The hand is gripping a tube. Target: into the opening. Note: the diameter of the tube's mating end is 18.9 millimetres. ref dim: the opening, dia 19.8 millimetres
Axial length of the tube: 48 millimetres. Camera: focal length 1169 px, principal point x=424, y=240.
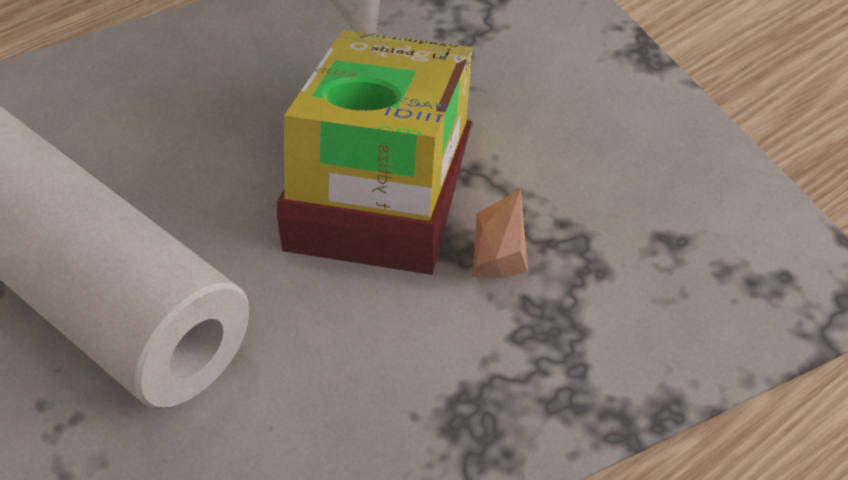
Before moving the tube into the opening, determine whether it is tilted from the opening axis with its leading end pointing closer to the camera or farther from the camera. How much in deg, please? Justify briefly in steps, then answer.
If it were straight, the tube would be seen about 68° from end-on
It's seen about 82° from end-on
Its tail end leans 82 - 68 = 14° farther from the camera, so its leading end points closer to the camera
So: Closer, 14°
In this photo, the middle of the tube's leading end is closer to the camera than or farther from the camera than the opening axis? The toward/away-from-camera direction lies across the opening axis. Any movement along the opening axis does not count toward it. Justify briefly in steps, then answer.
Leading end at x=367, y=35, opening at x=361, y=93
Gap along the axis ≈ 15.8 mm
Pushed straight in, it lands at x=365, y=88
Its miss has a component of 4.8 px farther from the camera
Scale that way ≈ 1.54 px/mm
Offset = 4.8 / 1.54 = 3.1 mm
So: Farther
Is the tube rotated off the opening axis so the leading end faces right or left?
Right
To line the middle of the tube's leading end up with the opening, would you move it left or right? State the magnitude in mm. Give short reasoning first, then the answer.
Leading end at x=367, y=35, opening at x=361, y=93
Gap along the axis ≈ 15.8 mm
Pushed straight in, it lands at x=365, y=88
Its miss has a component of 3.9 px right
Scale that way ≈ 3.6 px/mm
Offset = 3.9 / 3.6 = 1.1 mm
So: Left, 1.1 mm
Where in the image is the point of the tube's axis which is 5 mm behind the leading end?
x=362, y=17
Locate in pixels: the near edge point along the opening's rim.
x=361, y=108
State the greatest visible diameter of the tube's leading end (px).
17 px
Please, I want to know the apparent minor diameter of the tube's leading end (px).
2 px
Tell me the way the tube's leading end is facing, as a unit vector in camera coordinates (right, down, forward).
[0.26, 0.91, 0.31]
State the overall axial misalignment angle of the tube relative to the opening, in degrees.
23°
